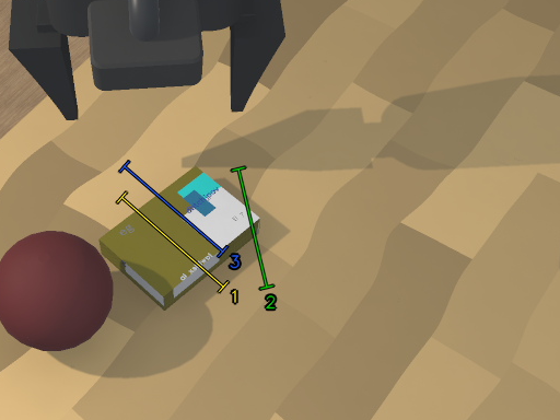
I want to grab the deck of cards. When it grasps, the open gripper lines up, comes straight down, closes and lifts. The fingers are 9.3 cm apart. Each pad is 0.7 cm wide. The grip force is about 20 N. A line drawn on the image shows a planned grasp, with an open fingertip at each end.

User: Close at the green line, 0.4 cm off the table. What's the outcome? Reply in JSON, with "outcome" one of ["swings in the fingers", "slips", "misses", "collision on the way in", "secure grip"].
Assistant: {"outcome": "slips"}
